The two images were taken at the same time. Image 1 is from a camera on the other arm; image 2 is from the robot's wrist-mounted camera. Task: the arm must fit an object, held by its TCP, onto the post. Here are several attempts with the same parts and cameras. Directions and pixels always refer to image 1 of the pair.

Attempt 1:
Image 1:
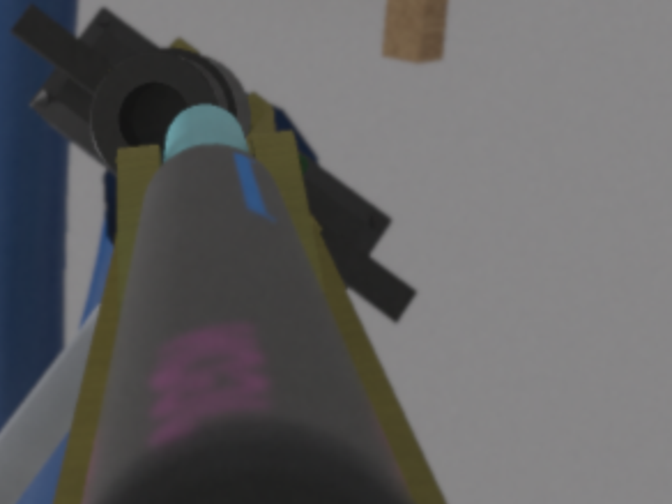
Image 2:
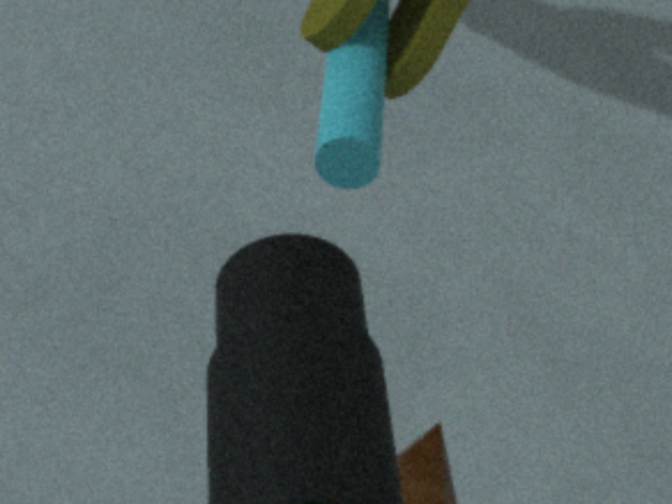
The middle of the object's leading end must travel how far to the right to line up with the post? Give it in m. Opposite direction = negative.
0.006
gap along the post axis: 0.030 m

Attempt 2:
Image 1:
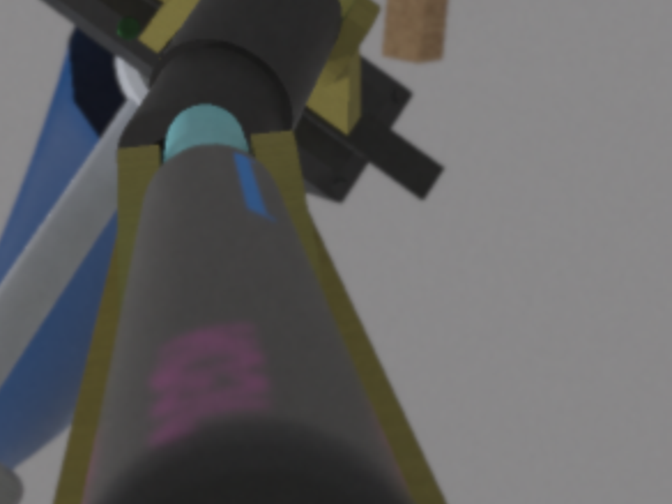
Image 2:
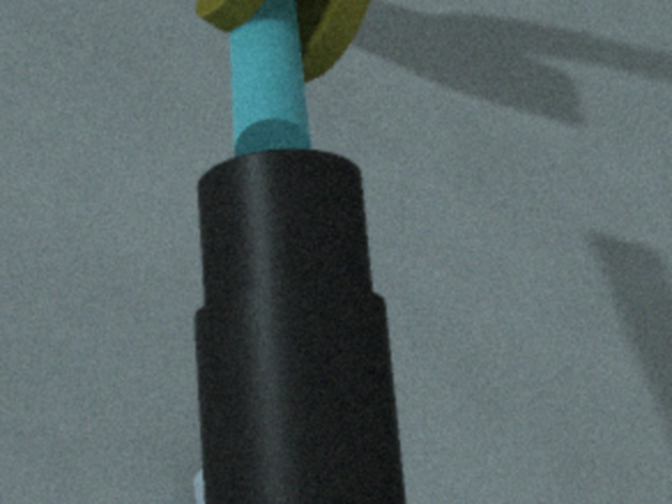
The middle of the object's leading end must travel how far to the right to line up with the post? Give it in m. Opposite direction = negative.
0.003
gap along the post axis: 0.013 m

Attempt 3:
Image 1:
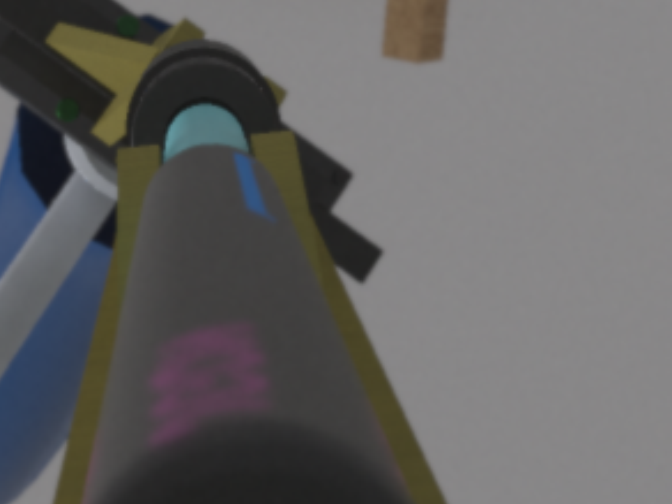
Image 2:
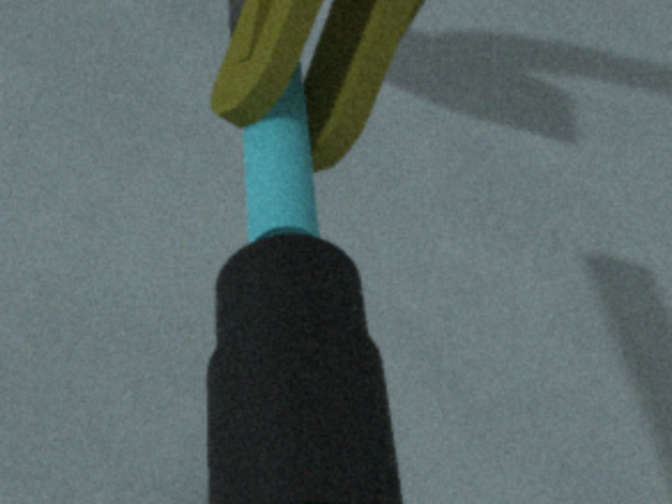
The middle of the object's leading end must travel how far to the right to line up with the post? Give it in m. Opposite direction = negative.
0.000
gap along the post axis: 0.006 m
